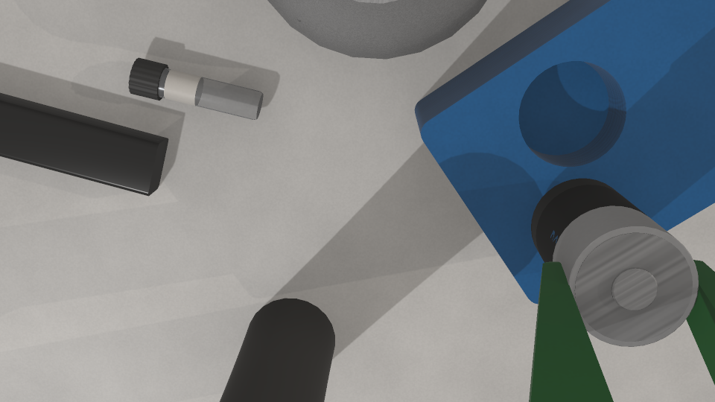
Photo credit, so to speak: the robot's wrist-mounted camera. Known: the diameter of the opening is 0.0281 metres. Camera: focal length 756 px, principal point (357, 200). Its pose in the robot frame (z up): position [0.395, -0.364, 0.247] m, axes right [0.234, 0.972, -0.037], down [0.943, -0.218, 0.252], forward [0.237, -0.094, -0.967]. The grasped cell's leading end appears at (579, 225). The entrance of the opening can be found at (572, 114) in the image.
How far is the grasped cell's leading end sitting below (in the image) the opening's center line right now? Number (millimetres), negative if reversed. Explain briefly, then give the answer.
Tip at (579, 225), opening at (572, 114)
Gap along the axis ≈ 4.4 mm
Pushed straight in, it lands at (575, 220)
Its miss has a component of 106.2 px toward the bottom of the picture
Scale that way ≈ 3.65 px/mm
Offset = 106.2 / 3.65 = 29.1 mm
=> 29.1
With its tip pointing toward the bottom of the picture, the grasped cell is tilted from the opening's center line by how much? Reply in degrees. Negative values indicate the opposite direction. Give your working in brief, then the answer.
Tip at (579, 225)
50 mm back along its center line: (633, 288)
If it were straight, that would be at (640, 295)
The difference has a component of 6.7 px toward the top of the picture
At about 4.62 px/mm, that's 6.7 / 4.62 = 1.5 mm
Its rear end leans asin(1.5 / 50) = 2° that way, so its tip points toward the bottom of the picture
=> 2
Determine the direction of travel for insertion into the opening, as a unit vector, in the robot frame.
[0.00, 0.00, -1.00]
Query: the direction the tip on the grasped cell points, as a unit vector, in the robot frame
[0.04, 0.02, -1.00]
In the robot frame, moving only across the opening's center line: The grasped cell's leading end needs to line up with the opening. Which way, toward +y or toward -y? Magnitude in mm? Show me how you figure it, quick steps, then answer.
Move to the right ≈ -3.0 mm, along [0.23, 0.97, 0.00]
Move toward the bottom of the picture ≈ -29.1 mm, along [0.97, -0.23, 0.00]
y: -3.0 × 0.97 + -29.1 × -0.23 = 3.8 mm
=> 3.8 mm +y
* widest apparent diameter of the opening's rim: 110 px
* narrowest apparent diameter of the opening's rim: 102 px
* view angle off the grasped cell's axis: 19°
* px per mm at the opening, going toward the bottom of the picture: 3.8
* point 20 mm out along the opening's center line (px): (592, 126)
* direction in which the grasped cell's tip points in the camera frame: [0.07, -0.22, 0.97]
